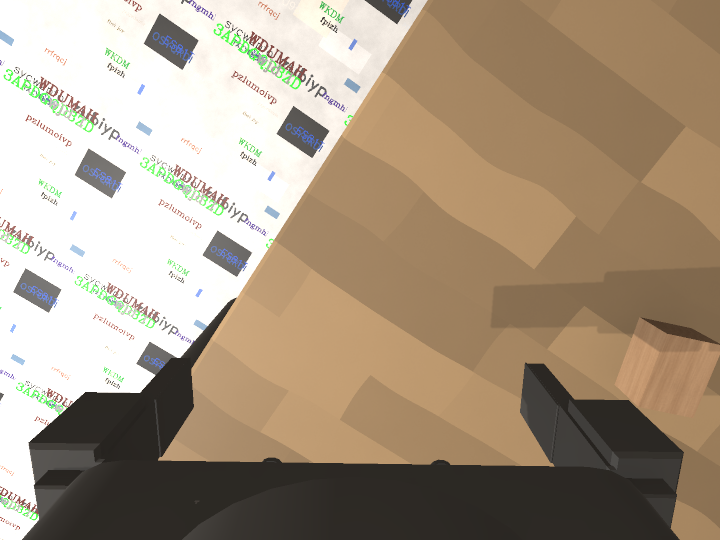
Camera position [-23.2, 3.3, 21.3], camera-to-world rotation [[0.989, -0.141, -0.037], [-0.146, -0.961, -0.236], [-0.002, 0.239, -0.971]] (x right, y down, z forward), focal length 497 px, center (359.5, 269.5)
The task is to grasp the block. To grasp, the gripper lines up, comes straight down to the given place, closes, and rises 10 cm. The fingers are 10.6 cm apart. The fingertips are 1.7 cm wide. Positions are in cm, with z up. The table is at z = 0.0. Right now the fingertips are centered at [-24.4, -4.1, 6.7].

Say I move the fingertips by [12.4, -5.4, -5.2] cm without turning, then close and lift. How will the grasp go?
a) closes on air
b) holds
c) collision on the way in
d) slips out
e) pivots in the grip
b

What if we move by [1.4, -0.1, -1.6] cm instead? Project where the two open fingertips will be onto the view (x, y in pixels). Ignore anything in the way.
[246, 357] and [547, 362]

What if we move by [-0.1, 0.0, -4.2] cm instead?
[223, 336] and [486, 340]

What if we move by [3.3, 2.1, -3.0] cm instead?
[295, 280] and [583, 285]
